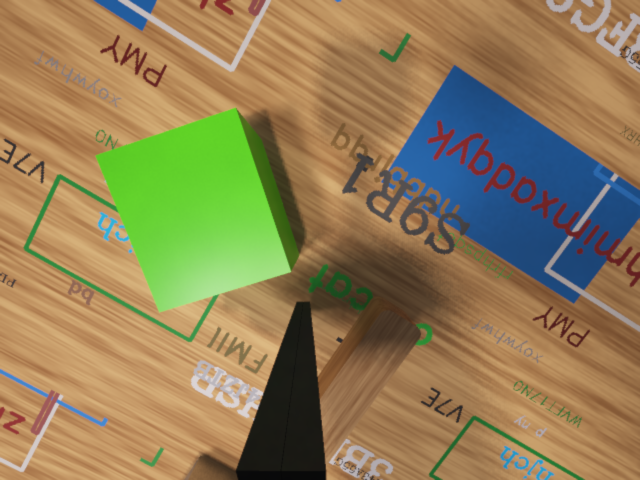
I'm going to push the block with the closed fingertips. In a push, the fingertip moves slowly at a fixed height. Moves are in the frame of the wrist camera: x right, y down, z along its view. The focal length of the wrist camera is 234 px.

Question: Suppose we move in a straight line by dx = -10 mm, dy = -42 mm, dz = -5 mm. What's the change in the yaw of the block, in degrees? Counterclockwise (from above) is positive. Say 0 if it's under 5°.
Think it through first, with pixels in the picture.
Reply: The push goes from (303, 312) to (285, 238).
In the picture, it goes mostly up.
The center of mass is at (216, 214). Projected to the push's height, it's at (223, 214).
The push's line passes right of the center of mass.
Pushing up, right of the center of mass, turns it counterclockwise.
Answer: 17

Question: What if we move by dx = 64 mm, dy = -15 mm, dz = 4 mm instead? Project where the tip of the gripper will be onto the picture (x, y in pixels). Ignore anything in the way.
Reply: (413, 284)

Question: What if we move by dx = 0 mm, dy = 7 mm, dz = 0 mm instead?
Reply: (303, 325)

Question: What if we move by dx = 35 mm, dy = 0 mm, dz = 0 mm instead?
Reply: (365, 312)

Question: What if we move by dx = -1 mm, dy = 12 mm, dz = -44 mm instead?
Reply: (292, 380)

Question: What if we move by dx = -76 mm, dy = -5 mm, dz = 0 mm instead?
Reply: (169, 303)

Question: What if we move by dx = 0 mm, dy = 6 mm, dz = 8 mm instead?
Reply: (304, 318)
